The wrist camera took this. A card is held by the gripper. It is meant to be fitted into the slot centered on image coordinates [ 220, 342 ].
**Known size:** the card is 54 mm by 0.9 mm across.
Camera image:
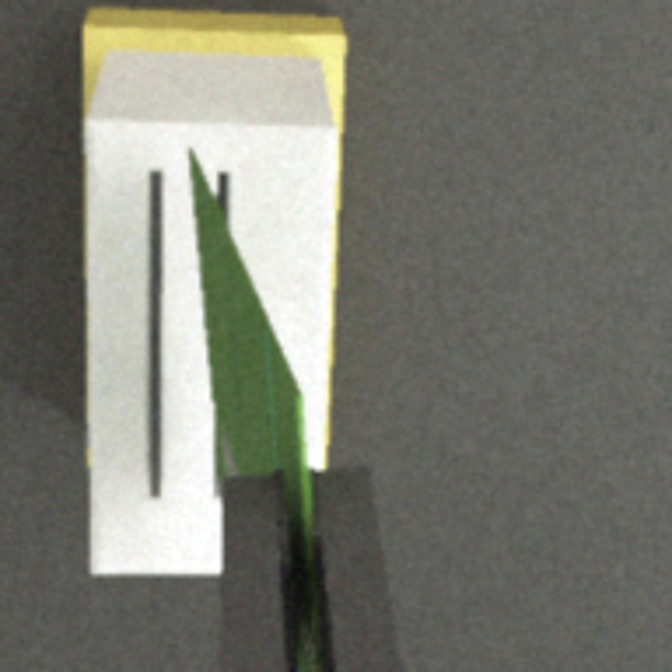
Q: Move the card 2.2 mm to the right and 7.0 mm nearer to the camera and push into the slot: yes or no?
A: No. That move goes the wrong way. Swing the card's tail end 8° to the left, pivoting on its tip. Twist it 6° clockwise, as seen from its tail end. Move the card 2.2 mm to the right and 7.0 mm further from the camera. Then guide it straight in.
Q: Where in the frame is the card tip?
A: (206, 321)
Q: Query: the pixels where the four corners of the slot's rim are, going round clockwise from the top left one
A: (216, 174), (230, 174), (223, 498), (210, 498)
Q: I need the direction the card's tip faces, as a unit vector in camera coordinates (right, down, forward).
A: [-0.23, -0.38, 0.90]
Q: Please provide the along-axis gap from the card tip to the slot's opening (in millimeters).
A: 8.6 mm
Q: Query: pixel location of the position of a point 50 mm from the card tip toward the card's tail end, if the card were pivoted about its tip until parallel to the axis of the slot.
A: (200, 474)
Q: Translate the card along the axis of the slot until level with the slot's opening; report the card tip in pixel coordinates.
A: (206, 300)
